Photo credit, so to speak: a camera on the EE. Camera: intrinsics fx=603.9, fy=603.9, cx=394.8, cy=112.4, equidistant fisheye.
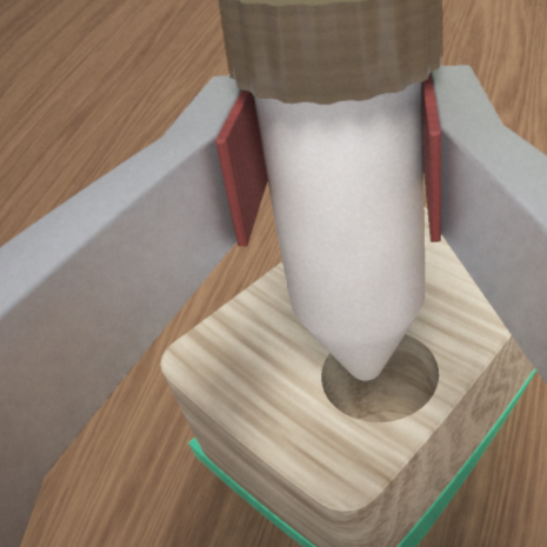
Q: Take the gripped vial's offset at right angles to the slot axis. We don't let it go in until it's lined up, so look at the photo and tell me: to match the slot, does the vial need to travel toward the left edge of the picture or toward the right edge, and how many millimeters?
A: Toward the right edge, 3 mm

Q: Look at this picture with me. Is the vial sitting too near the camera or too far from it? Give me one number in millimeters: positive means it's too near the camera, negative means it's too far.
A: +3 mm

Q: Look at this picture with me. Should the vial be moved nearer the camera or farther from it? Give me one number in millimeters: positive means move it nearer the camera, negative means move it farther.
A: -3 mm

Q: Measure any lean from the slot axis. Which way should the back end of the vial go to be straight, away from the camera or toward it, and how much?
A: Toward the camera, 3 degrees.
